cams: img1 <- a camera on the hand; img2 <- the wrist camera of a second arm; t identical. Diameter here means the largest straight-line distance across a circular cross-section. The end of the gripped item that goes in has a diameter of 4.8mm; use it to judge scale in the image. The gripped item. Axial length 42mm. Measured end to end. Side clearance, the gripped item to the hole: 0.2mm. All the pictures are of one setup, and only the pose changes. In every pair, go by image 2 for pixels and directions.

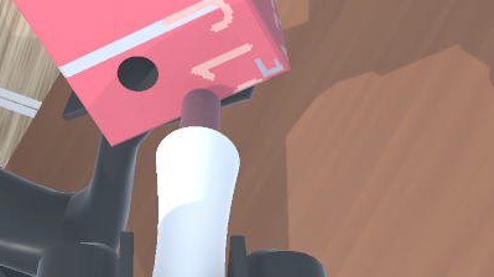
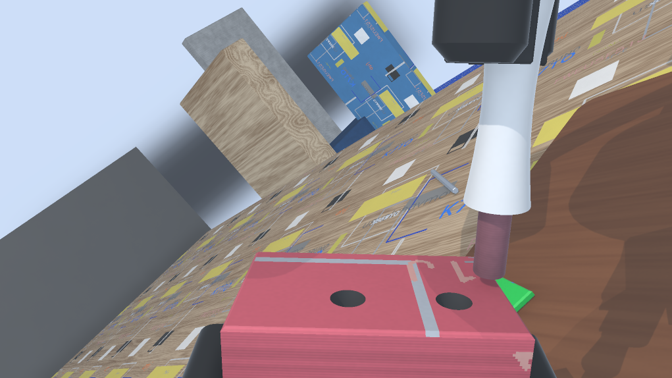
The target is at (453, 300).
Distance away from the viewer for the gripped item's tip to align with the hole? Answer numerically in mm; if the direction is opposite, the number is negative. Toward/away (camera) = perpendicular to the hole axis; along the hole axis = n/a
-7.2

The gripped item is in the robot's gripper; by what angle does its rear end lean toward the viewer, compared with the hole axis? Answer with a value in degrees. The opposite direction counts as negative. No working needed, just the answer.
4

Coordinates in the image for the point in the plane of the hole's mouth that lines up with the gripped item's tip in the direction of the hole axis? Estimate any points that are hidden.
(487, 284)

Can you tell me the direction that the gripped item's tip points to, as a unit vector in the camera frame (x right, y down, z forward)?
[0.01, 0.95, 0.32]

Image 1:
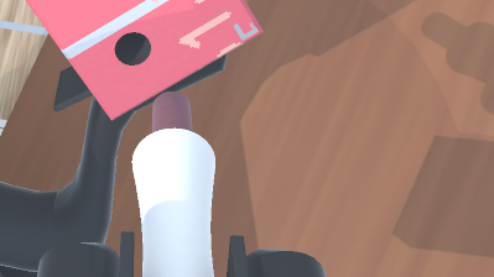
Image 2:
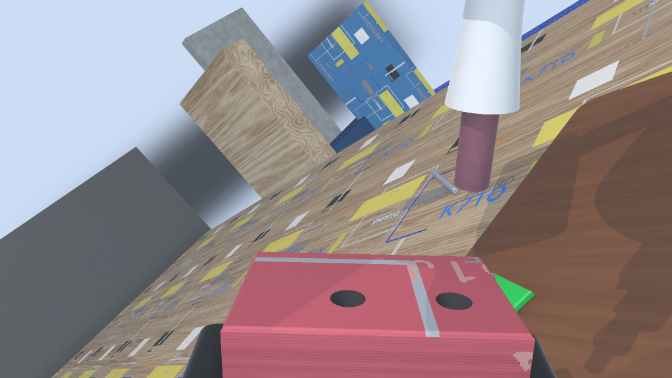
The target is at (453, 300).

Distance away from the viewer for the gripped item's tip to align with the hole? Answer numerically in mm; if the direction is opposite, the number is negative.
-2.8

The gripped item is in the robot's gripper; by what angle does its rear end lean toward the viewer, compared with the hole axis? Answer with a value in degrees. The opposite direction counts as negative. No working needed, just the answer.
8

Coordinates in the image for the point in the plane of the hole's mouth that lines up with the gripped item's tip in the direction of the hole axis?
(461, 293)

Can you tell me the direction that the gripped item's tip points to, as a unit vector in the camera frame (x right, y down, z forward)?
[0.00, 0.91, 0.40]

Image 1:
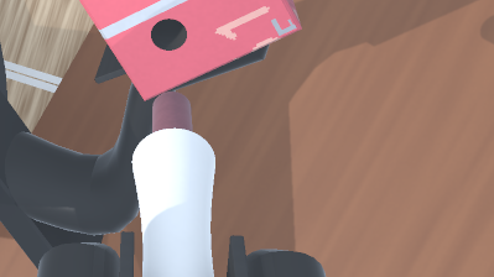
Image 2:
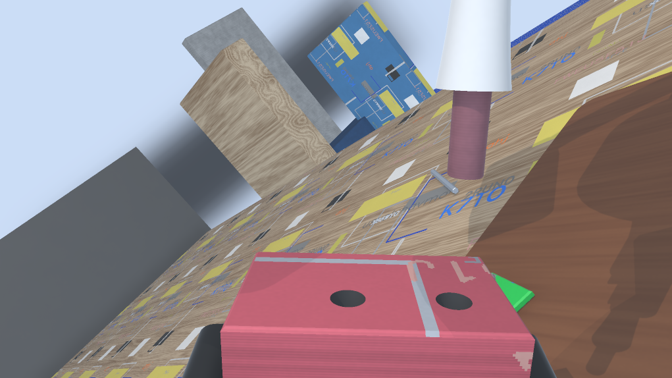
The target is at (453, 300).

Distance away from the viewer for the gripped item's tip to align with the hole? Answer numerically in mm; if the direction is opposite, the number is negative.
0.0

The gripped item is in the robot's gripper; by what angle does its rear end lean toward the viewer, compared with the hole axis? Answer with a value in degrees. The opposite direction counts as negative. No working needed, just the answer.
0

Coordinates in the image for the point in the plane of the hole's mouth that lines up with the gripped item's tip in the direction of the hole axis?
(453, 300)

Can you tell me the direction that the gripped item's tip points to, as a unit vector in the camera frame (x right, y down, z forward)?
[-0.02, 0.96, 0.26]

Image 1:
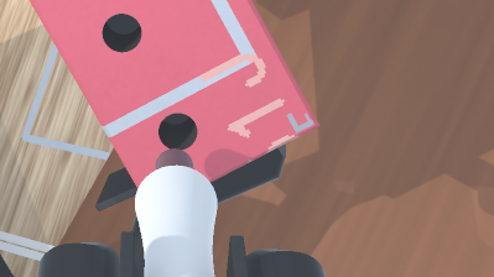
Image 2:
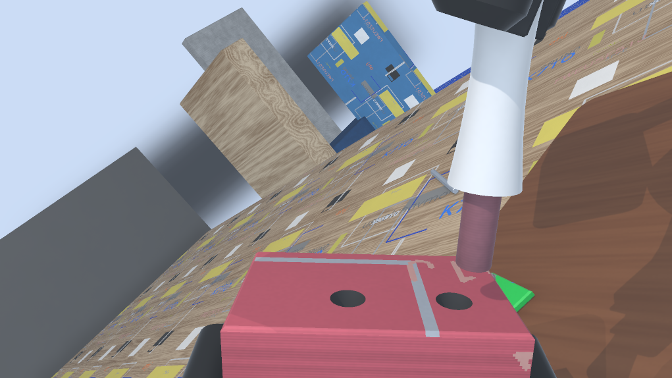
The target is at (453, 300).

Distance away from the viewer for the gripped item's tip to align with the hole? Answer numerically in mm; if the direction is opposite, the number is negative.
1.2

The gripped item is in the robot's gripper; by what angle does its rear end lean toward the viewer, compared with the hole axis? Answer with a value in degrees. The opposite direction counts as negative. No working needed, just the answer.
1

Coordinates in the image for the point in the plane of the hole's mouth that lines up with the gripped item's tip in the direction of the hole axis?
(468, 307)

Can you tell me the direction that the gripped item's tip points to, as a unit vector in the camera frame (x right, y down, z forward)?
[-0.04, 0.95, 0.30]

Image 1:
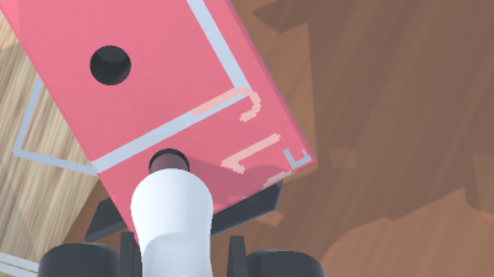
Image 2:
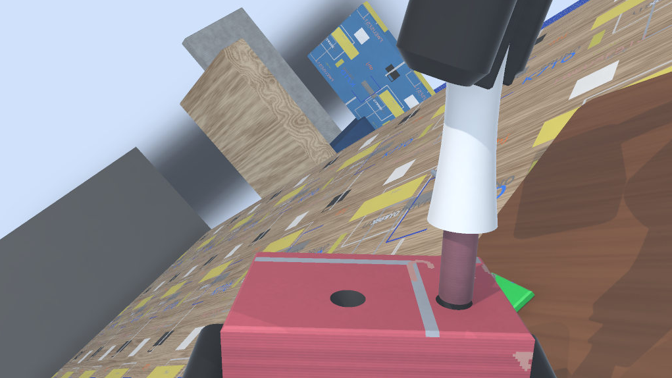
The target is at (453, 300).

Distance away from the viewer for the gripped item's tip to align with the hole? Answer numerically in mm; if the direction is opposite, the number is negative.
0.1

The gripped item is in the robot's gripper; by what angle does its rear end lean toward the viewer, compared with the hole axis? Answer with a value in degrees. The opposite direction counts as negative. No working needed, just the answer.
0

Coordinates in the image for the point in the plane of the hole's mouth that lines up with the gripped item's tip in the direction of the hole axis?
(454, 301)

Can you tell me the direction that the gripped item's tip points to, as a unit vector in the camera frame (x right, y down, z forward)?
[-0.01, 0.96, 0.26]
